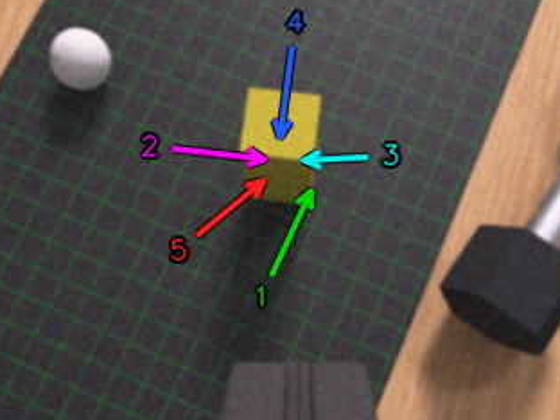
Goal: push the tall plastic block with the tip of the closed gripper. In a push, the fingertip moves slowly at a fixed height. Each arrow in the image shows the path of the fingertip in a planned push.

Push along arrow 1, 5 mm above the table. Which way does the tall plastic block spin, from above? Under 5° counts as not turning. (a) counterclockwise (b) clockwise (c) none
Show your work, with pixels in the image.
The push goes from (272, 274) to (310, 191).
In the image, it goes mostly up.
The center of mass is at (282, 152). Projected to the push's height, it's at (283, 171).
The push's line passes right of the center of mass.
Pushing up, right of the center of mass, turns it counterclockwise.
Answer: a
